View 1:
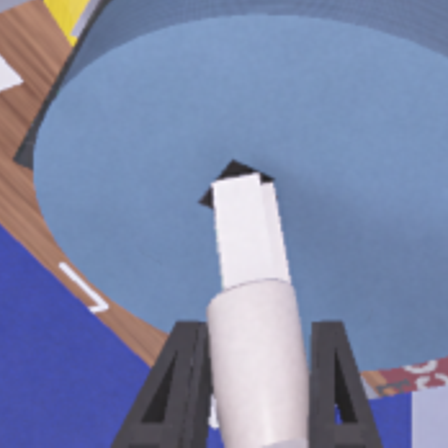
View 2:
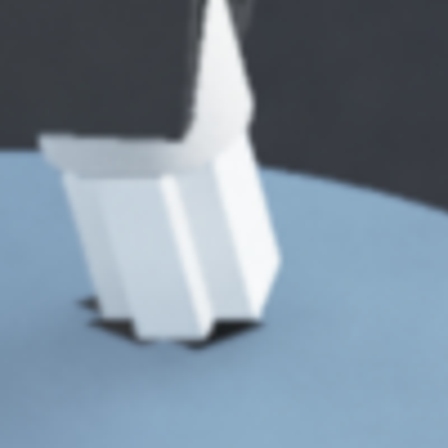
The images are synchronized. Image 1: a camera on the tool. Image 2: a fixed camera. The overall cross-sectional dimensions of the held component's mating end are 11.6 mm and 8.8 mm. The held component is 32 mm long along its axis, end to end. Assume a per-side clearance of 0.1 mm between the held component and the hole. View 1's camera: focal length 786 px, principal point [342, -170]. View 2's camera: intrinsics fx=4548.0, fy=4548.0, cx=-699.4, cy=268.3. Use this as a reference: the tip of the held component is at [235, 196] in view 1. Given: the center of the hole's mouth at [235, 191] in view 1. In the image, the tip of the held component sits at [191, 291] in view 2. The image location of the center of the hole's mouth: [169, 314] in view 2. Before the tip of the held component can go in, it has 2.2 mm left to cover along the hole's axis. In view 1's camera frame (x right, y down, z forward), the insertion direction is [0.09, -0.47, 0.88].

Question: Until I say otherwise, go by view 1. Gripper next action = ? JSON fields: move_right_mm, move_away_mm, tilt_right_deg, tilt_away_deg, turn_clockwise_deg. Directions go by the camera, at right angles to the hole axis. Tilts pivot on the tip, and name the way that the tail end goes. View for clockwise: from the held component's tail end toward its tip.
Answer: {"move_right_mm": -0.2, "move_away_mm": 1.8, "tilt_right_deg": -20, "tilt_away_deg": -6, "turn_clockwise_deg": 27}
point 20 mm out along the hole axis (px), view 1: [204, 324]
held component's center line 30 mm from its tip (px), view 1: [268, 435]
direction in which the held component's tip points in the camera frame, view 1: [-0.23, -0.61, 0.76]
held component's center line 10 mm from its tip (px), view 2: [162, 186]
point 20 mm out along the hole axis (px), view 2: [178, 60]
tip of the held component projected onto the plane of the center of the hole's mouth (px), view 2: [190, 319]
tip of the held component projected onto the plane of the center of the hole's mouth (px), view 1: [238, 184]

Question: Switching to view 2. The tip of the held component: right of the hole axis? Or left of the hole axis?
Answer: right

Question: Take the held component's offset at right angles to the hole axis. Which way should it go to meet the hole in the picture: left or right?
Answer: Left
